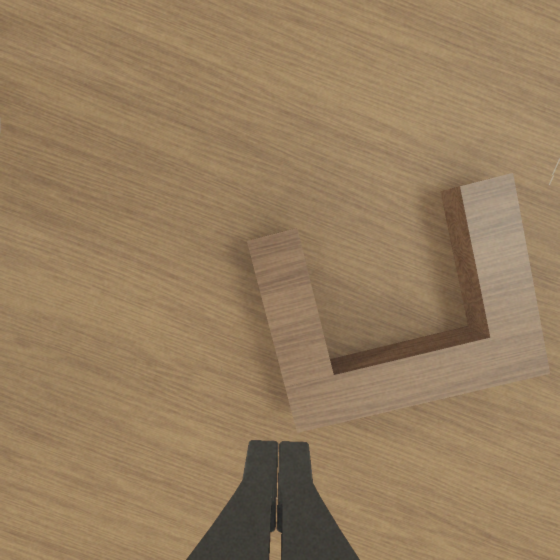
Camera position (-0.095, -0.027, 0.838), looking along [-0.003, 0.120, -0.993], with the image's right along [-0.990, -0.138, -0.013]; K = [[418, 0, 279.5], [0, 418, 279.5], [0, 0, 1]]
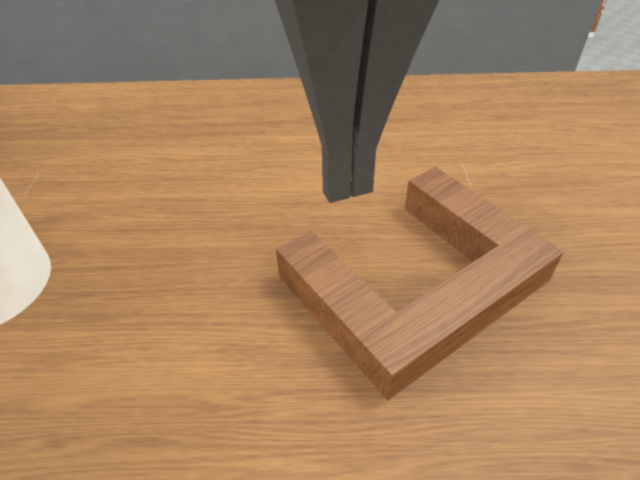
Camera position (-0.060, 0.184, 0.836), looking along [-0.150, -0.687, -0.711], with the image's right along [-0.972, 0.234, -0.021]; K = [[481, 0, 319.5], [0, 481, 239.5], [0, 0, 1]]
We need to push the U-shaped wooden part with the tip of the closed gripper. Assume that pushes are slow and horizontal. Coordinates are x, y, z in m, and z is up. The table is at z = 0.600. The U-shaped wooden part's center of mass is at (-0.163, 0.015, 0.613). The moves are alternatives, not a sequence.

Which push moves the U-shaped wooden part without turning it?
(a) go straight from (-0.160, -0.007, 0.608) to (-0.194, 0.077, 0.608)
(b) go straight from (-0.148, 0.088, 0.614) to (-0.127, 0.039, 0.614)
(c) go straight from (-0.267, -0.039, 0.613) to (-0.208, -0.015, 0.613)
(c)

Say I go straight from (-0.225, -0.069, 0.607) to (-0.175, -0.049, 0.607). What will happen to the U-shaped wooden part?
It slides, and turns counterclockwise by about 15° (seen from above).

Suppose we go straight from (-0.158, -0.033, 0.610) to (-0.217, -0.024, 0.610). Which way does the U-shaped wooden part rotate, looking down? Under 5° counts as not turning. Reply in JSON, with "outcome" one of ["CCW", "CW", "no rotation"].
{"outcome": "CW"}

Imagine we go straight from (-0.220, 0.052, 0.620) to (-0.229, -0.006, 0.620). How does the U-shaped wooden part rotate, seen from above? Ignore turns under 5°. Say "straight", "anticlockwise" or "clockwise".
anticlockwise

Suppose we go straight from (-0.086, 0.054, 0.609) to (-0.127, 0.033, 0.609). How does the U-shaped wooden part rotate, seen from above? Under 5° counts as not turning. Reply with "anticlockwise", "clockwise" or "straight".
straight

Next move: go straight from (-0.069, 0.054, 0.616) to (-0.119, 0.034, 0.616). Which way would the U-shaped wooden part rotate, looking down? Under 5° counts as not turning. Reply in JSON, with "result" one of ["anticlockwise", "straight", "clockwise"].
{"result": "straight"}

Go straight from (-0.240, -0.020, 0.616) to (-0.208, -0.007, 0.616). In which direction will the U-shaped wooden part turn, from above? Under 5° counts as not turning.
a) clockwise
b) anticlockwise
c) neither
c

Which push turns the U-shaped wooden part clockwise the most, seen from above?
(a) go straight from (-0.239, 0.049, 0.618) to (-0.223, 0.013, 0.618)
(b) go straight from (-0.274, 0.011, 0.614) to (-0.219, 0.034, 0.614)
(b)
